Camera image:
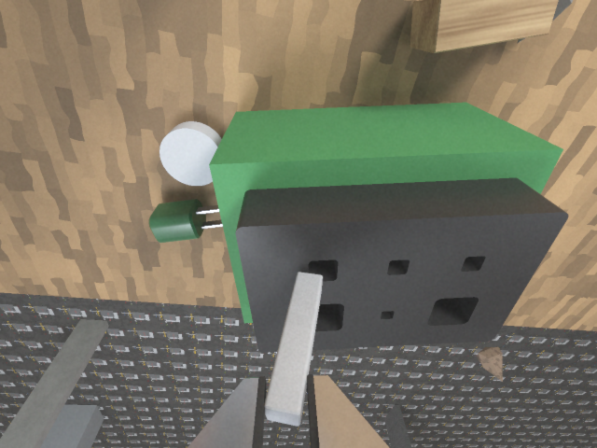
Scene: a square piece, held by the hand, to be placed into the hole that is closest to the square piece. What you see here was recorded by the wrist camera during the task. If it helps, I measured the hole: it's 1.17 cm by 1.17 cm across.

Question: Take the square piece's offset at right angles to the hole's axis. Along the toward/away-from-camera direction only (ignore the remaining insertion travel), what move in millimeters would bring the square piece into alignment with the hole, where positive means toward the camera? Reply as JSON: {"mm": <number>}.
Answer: {"mm": 3}
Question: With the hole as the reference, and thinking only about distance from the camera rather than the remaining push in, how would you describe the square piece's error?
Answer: Further from the camera than the target
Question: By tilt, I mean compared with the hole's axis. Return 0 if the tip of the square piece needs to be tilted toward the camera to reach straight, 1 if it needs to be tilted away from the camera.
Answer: 1
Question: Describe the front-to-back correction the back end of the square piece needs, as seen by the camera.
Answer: Leaning toward the camera
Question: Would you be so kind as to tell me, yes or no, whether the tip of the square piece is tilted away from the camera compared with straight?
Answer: No
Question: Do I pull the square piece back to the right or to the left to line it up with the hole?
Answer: right
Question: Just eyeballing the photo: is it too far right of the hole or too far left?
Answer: It's too far left.
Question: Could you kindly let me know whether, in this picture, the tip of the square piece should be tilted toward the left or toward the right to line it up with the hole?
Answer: The tip should be tilted toward the left.
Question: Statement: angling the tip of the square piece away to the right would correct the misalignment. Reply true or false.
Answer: false
